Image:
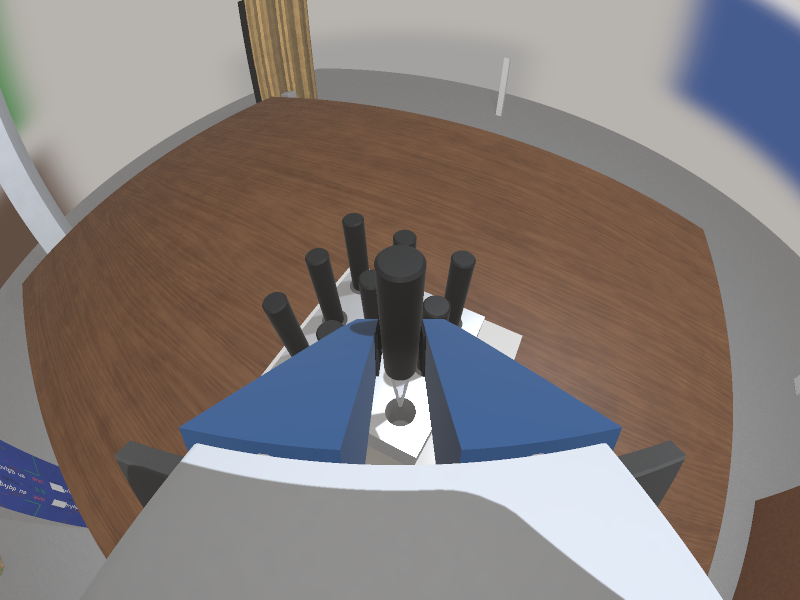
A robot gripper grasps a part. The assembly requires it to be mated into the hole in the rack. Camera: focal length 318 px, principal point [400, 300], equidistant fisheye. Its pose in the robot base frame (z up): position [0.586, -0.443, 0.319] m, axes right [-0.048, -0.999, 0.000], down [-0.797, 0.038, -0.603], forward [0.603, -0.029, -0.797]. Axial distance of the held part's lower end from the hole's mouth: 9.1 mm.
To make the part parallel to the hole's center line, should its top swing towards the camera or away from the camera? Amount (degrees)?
0°
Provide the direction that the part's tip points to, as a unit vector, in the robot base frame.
[0.00, 0.00, -1.00]
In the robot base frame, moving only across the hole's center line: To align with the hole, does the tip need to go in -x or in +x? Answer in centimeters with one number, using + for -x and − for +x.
+0.12
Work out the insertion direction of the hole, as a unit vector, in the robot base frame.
[0.00, 0.00, -1.00]
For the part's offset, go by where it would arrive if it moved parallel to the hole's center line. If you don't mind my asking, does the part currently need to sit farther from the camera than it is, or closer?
closer
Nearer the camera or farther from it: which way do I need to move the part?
Nearer the camera.
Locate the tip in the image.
[400, 405]
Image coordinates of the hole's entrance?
[400, 411]
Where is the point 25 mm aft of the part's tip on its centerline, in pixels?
[400, 390]
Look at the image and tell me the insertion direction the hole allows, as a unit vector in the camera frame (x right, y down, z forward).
[0.00, 0.60, 0.80]
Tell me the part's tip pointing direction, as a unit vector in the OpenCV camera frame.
[0.00, 0.60, 0.80]
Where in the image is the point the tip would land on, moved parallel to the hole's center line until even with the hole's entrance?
[400, 409]
